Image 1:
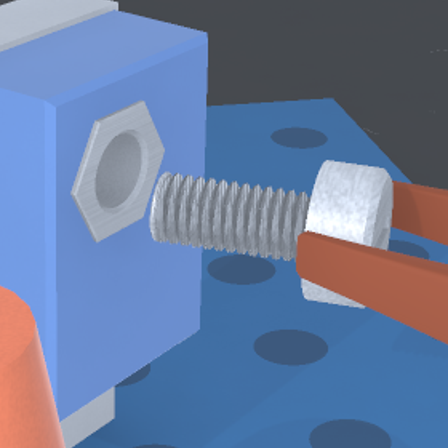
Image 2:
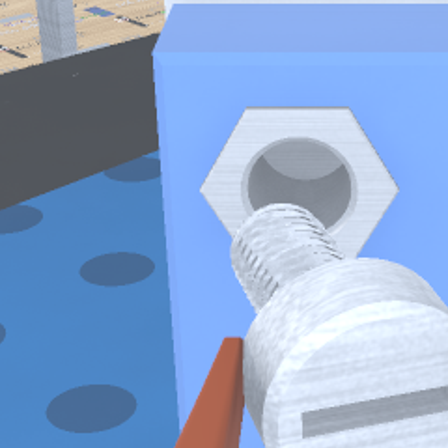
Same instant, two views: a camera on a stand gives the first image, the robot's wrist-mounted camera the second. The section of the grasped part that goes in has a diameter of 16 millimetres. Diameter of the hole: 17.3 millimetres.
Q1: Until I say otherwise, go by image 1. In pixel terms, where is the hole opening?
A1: (122, 171)

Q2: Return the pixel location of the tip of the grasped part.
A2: (159, 206)

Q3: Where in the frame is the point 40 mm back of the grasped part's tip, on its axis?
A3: (337, 232)

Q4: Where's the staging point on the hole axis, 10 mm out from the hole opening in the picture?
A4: (158, 182)

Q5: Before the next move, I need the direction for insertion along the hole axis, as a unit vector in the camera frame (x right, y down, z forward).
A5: [-0.87, -0.23, 0.44]

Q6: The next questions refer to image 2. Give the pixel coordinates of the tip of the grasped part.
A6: (276, 246)

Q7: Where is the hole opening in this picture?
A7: (299, 191)

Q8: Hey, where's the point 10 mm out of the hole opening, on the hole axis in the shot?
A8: (296, 217)

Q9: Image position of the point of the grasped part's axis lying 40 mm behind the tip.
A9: (356, 373)

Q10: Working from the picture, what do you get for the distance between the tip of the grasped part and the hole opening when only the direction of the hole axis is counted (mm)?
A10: 12.7 mm

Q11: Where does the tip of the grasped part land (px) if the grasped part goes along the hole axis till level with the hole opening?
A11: (281, 212)

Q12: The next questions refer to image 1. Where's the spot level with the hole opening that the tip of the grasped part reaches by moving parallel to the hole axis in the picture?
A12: (113, 192)

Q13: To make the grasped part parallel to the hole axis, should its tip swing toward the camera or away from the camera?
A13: Away

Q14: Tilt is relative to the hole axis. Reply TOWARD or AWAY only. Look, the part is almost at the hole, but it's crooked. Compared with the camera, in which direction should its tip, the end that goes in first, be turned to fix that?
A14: AWAY

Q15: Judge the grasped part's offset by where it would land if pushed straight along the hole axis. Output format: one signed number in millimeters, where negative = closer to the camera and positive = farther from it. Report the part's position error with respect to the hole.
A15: -0.9

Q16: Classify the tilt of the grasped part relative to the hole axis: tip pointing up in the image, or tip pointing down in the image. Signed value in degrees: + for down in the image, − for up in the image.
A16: 8

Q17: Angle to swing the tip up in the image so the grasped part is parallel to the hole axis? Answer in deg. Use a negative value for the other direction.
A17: 8

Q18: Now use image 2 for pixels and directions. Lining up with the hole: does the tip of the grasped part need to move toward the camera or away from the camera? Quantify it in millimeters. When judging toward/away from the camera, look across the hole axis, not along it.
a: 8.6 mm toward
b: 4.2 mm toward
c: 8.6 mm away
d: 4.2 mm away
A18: b

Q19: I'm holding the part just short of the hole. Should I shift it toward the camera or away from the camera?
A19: I should shift it toward the camera.

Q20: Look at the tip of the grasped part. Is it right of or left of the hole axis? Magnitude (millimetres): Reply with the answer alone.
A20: Left, 2.6 mm

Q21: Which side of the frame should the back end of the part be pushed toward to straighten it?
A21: Left
